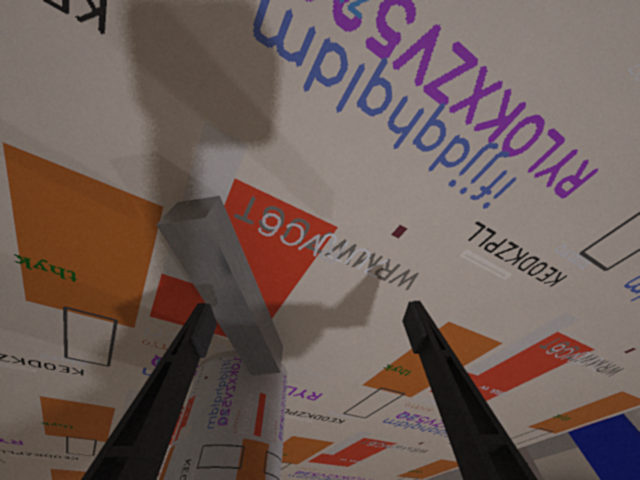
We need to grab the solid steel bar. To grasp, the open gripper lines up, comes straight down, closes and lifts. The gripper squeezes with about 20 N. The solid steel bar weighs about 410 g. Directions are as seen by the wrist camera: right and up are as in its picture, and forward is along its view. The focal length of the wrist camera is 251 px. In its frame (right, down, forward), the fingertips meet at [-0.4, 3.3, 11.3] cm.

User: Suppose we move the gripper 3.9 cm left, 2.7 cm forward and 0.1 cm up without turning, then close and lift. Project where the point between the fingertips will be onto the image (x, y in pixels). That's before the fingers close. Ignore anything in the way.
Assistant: [243, 296]

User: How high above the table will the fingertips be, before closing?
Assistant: 1.2 cm

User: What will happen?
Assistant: It's held firmly, and lifts cleanly.

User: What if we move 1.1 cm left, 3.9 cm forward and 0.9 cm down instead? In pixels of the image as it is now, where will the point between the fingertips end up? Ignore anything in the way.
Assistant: [295, 308]

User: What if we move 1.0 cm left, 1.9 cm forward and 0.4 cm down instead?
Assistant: [292, 308]

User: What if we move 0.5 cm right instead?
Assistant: [322, 312]

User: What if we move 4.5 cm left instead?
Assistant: [212, 312]

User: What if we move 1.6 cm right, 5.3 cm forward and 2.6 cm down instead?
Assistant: [337, 328]
